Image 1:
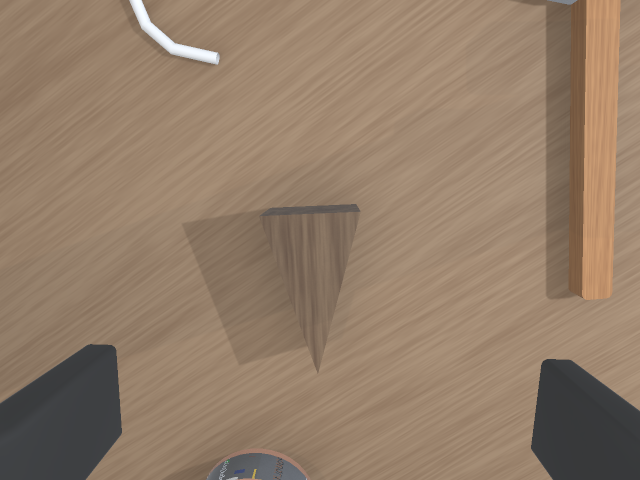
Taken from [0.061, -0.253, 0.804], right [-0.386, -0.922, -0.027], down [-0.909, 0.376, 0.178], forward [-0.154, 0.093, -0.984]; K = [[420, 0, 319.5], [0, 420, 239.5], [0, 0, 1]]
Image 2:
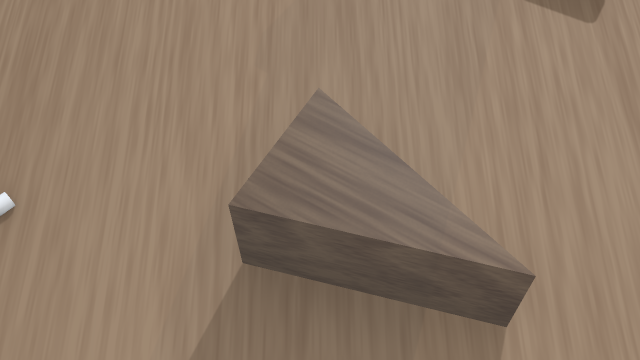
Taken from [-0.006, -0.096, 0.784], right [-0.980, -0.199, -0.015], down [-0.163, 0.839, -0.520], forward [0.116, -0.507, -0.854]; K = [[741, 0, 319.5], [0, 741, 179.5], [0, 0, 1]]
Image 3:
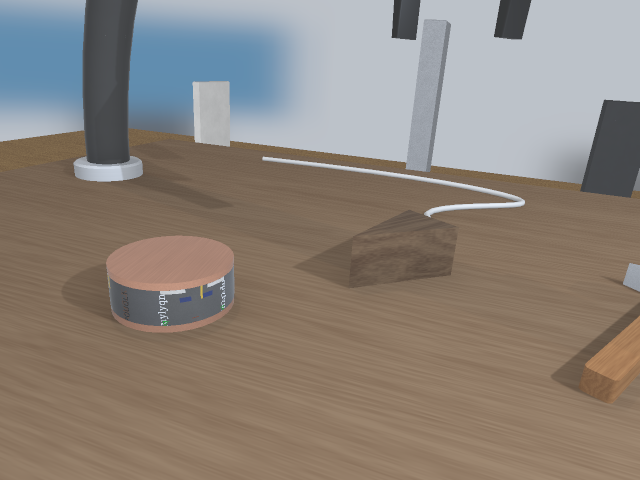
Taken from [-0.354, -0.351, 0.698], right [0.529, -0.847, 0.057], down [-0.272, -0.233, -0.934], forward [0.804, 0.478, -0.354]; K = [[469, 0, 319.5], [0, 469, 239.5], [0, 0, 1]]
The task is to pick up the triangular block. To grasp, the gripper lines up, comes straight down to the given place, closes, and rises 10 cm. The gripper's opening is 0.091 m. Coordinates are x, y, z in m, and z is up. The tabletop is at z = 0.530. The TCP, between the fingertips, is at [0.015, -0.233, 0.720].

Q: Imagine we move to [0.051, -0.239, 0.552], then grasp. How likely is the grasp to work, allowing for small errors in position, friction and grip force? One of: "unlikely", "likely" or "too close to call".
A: unlikely

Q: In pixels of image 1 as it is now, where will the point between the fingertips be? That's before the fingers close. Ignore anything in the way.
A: [315, 188]
